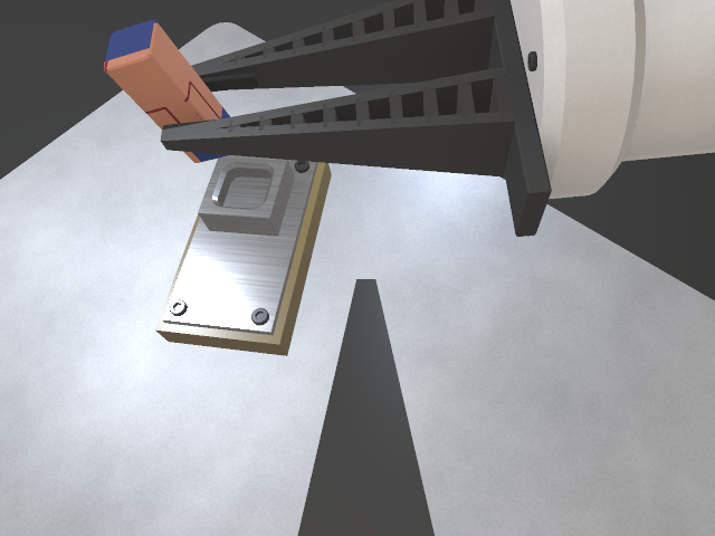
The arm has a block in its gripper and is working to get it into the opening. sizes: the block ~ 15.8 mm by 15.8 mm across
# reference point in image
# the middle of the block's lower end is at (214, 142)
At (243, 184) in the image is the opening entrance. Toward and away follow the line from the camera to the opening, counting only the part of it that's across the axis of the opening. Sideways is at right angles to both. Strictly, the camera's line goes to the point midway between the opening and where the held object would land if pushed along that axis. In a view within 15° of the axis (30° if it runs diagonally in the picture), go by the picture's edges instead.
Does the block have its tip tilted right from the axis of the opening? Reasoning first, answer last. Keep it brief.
Tip at (214, 142)
30 mm back along its center line: (163, 83)
If it were straight, that would be at (180, 75)
The difference has a component of 18.5 px left
At about 3.28 px/mm, that's 18.5 / 3.28 = 5.6 mm
Its top leans asin(5.6 / 30) = 11° that way, so its tip points right
Answer: yes

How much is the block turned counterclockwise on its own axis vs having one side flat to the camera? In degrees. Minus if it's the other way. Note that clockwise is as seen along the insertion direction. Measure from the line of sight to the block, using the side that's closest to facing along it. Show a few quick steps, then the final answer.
Across its tip, its midline runs from (196, 147) to (233, 137)
Square to the camera, that would run from (198, 155) to (230, 129)
So it's rolled about 35° clockwise
Answer: -35

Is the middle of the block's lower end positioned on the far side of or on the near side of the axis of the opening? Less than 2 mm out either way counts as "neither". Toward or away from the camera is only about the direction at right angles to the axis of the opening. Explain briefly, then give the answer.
Tip at (214, 142), opening at (243, 184)
Gap along the axis ≈ 29.7 mm
Pushed straight in, it lands at (240, 193)
Its miss has a component of 6.3 px to the near side
Scale that way ≈ 1.88 px/mm
Offset = 6.3 / 1.88 = 3.4 mm
Answer: near side

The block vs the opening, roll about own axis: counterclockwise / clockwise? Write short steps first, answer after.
Across its tip, its midline runs from (196, 147) to (233, 137)
Matched to the opening, that would run from (197, 143) to (232, 141)
So it's rolled about 11° counterclockwise
Answer: counterclockwise

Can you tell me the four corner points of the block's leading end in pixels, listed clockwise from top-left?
(198, 130), (234, 121), (231, 154), (194, 163)

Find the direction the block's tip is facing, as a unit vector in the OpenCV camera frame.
[0.29, 0.41, 0.86]

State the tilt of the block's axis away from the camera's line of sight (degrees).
50°

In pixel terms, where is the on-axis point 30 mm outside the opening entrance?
(217, 133)

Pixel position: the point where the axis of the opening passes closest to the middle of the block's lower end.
(217, 133)

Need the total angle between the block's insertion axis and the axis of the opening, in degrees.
11°
